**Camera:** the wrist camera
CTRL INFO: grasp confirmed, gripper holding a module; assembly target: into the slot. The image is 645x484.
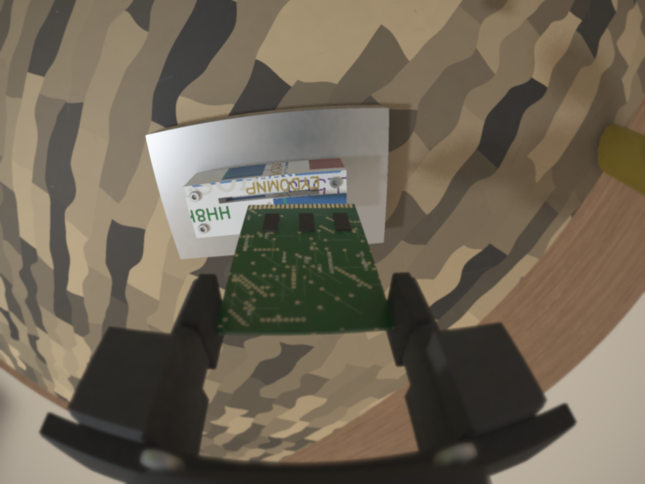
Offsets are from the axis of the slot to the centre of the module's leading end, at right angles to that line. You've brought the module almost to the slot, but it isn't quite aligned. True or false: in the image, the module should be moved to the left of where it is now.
True
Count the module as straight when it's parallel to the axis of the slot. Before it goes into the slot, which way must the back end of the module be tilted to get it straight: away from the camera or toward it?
The back end must be tilted 4° toward the camera.
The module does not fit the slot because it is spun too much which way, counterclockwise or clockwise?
clockwise
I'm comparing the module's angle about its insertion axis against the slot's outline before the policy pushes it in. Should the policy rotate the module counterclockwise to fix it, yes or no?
Yes.
